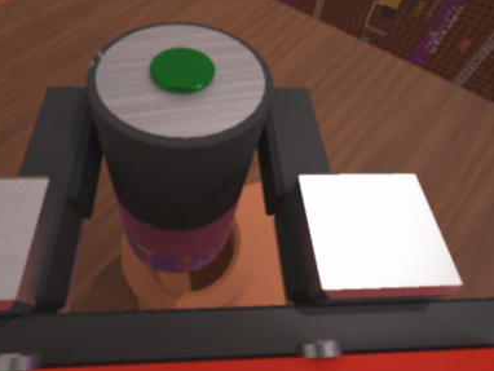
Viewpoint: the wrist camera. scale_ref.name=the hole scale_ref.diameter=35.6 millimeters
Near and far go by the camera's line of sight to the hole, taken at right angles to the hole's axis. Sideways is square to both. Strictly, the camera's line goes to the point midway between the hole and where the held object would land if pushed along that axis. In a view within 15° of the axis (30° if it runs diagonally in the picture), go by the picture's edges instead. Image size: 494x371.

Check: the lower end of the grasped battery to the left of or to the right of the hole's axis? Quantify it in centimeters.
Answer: left, 0.1 cm
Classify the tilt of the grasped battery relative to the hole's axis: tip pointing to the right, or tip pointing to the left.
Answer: left
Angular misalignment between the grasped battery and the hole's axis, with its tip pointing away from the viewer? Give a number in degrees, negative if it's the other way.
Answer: -2
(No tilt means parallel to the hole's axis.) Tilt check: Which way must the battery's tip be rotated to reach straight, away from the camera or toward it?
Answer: The tip must be rotated 2° away from the camera.
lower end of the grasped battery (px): (178, 219)
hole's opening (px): (187, 238)
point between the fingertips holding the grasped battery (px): (181, 95)
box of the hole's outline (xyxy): [140, 194, 234, 291]
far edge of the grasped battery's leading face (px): (162, 177)
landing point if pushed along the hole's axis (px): (186, 240)
